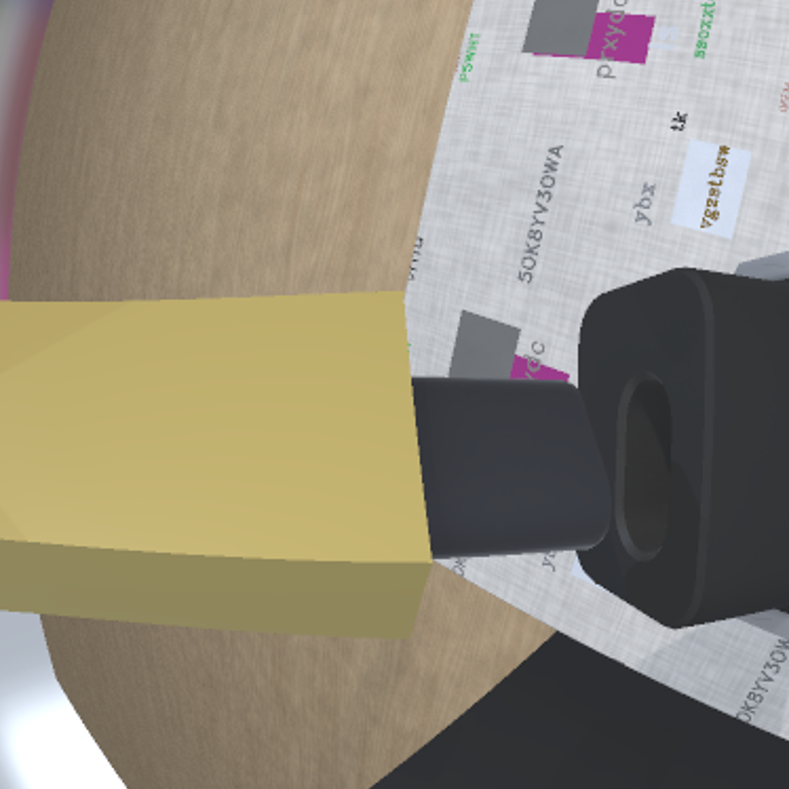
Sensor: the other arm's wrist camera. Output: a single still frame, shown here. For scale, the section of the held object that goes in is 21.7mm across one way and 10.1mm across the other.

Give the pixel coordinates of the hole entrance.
[641, 466]
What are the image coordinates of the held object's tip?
[580, 460]
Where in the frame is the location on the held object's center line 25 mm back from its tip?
[362, 463]
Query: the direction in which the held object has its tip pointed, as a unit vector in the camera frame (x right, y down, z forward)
[0.95, 0.02, 0.30]
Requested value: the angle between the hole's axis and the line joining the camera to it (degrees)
60
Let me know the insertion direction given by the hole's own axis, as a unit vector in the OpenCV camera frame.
[0.95, 0.03, 0.31]
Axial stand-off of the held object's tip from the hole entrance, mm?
13.2 mm
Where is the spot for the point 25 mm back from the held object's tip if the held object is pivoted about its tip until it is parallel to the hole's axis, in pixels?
[362, 461]
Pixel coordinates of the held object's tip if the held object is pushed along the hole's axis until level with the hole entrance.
[675, 458]
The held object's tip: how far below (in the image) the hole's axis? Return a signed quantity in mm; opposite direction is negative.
-1.0
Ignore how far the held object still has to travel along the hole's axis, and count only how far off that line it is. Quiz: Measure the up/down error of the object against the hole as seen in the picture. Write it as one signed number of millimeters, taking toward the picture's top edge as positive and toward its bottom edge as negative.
+1.0 mm
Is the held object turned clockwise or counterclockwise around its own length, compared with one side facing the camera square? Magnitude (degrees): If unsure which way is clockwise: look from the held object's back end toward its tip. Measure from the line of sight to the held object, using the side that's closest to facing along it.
34° counterclockwise
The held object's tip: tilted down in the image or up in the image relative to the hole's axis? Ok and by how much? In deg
1° up
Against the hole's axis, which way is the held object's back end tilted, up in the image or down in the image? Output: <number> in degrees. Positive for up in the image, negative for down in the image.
-1
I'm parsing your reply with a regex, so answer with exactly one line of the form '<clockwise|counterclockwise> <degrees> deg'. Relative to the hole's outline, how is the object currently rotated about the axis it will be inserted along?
counterclockwise 40 deg
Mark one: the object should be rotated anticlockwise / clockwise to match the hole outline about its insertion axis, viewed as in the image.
clockwise
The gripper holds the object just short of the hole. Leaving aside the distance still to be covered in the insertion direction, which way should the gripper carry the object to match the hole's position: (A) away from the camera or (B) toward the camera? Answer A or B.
A
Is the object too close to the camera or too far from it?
Too close
